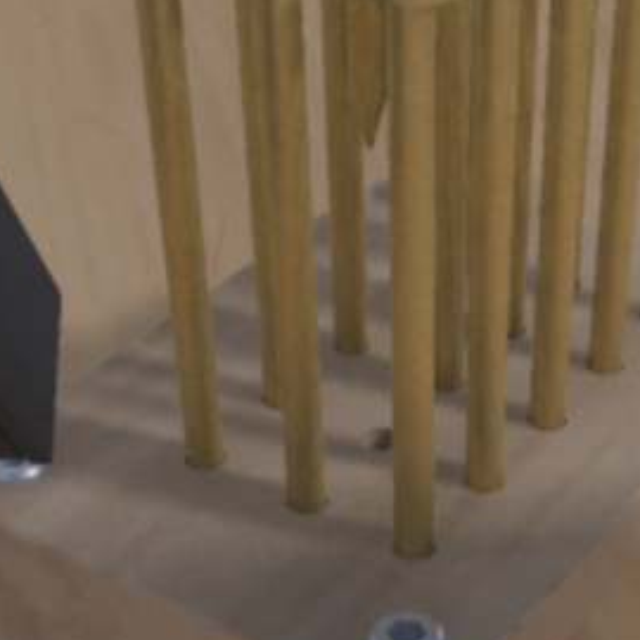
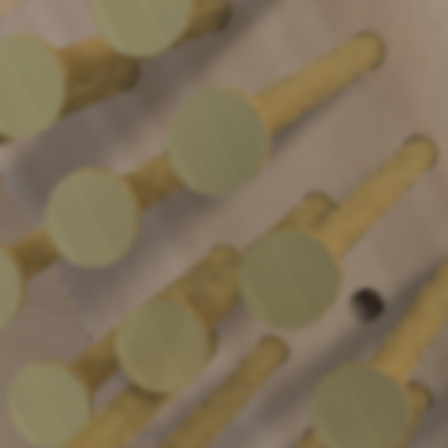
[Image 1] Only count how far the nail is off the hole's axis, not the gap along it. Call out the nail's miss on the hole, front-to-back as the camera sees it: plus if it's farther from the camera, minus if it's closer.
+8.7 mm
